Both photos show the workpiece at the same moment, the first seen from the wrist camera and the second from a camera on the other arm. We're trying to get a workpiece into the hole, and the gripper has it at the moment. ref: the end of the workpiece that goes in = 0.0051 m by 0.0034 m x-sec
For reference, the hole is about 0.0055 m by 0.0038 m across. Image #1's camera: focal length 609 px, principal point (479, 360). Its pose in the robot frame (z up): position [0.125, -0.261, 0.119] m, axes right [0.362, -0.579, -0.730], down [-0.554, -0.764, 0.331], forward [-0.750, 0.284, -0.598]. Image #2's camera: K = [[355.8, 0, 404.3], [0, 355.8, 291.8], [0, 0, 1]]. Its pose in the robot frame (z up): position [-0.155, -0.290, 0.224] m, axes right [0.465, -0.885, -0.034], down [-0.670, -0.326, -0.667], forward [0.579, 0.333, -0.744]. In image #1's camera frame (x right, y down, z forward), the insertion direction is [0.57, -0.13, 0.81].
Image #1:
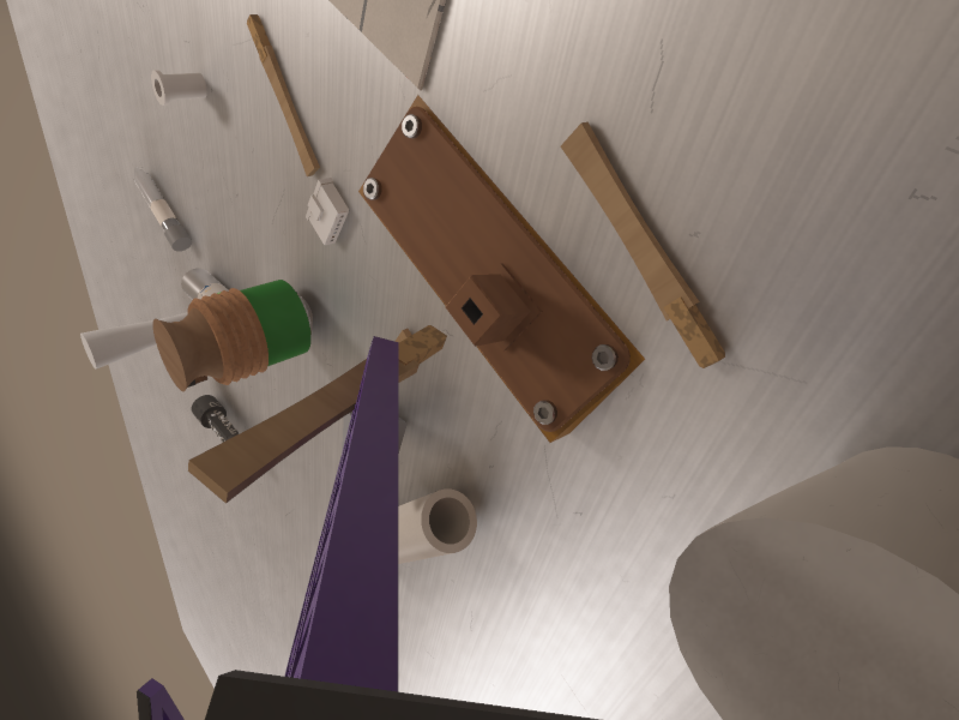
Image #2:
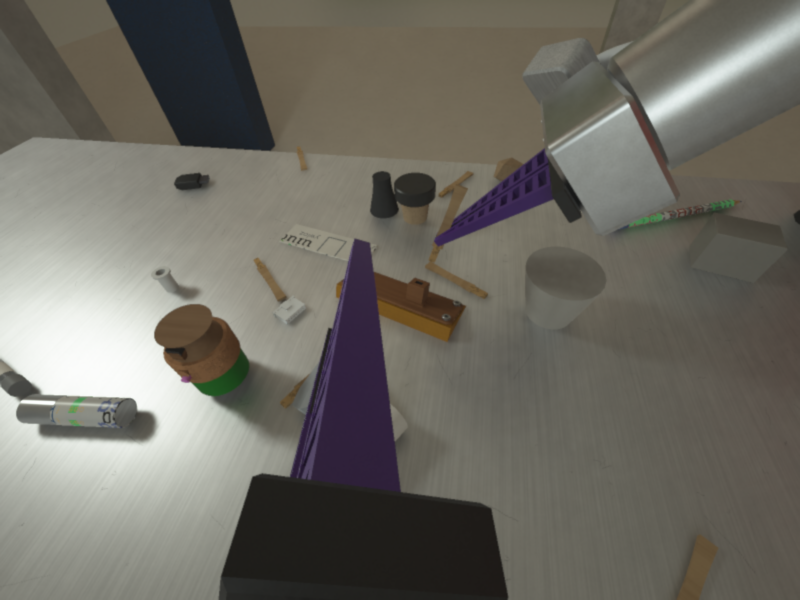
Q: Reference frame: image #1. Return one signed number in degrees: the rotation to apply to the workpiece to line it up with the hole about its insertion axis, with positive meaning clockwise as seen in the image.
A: 14
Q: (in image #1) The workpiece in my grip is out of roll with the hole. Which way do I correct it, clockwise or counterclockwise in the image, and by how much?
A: Clockwise, by 14°.
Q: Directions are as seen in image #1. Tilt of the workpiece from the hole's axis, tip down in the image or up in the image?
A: Up
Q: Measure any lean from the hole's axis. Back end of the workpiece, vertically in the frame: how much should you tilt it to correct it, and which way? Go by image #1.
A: 15°, up
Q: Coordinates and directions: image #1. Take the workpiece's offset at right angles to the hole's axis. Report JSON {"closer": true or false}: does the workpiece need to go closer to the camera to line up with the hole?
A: {"closer": false}
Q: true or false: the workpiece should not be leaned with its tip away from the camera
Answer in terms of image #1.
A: true
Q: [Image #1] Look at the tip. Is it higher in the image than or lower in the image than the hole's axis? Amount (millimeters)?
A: 5 mm lower
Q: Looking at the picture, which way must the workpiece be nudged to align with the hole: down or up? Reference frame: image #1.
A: Up
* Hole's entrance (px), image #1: (472, 311)
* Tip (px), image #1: (437, 335)
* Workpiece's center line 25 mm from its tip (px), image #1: (366, 381)
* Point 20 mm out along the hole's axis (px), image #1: (421, 317)
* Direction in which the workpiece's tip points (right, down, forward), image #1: [0.50, -0.38, 0.78]
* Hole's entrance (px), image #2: (419, 282)
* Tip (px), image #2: (431, 260)
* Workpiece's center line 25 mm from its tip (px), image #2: (442, 233)
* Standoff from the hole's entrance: 21 mm
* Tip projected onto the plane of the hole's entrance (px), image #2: (427, 284)
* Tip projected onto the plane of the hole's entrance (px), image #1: (489, 327)
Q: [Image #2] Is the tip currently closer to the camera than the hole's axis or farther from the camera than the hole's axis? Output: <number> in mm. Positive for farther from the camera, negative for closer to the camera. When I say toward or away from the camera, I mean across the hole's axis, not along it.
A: -1
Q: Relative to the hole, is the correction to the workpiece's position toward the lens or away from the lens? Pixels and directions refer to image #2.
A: Away from the lens
